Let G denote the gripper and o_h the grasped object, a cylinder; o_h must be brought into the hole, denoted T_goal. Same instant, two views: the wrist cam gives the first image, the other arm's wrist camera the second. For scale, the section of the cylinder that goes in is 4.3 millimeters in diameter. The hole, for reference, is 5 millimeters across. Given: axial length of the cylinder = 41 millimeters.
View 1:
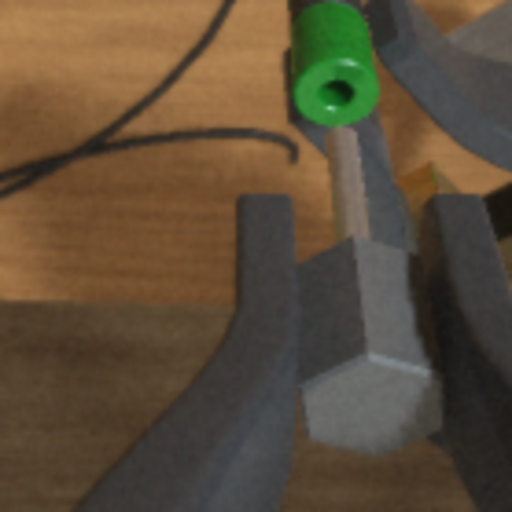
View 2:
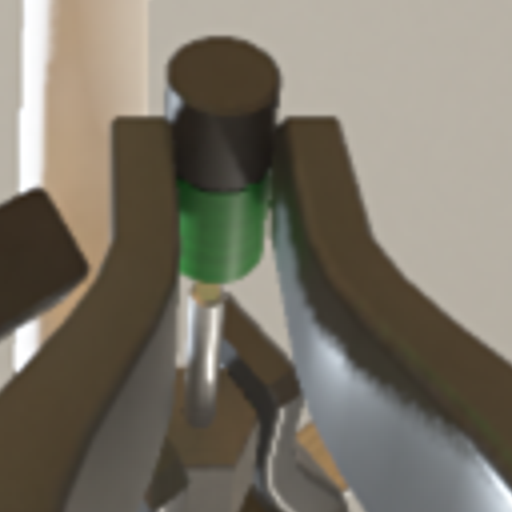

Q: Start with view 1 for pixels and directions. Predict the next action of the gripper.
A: It's lined up and straight, so slide it straight in.
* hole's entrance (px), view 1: [336, 95]
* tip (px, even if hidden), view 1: [340, 135]
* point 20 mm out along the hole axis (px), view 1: [348, 196]
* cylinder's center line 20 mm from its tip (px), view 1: [354, 248]
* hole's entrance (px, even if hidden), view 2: [211, 242]
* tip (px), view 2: [207, 289]
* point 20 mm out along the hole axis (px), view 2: [203, 348]
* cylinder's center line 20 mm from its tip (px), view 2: [200, 389]
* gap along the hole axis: 8.5 mm
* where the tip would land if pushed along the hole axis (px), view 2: [211, 242]
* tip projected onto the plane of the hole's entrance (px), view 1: [336, 95]
